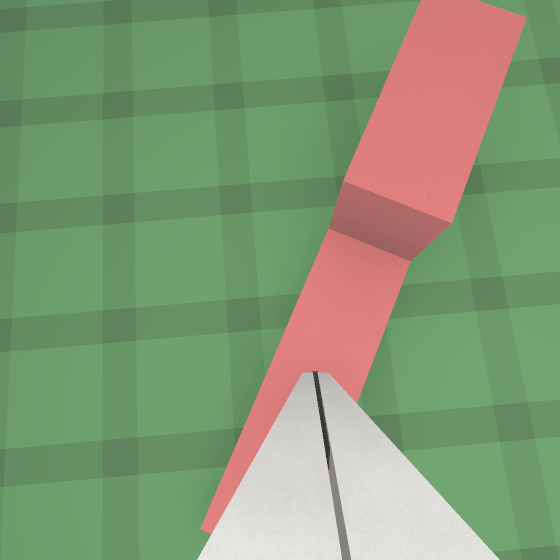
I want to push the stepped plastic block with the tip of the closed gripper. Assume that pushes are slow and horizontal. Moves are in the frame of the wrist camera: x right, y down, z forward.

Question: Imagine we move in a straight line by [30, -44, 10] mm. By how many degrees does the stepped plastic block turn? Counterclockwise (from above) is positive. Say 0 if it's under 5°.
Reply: 0

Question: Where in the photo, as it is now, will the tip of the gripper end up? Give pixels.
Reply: [402, 240]
